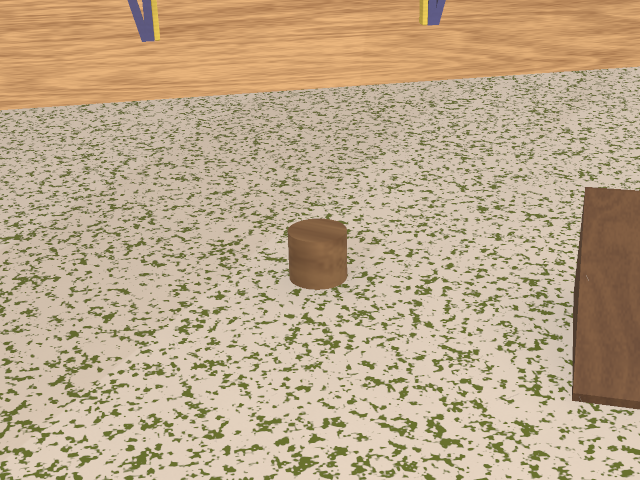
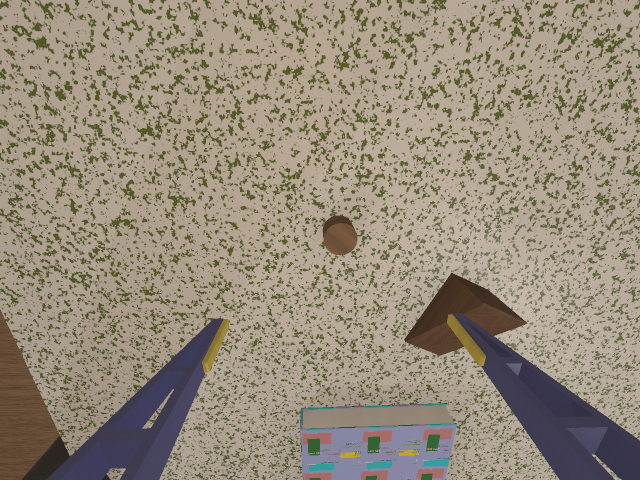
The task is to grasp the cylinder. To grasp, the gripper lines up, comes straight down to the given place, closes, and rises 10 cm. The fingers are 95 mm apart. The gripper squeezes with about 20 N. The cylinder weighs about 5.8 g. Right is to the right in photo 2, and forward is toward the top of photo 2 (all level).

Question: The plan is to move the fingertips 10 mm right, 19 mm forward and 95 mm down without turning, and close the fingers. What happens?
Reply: A finger catches its edge, and pushes it aside.
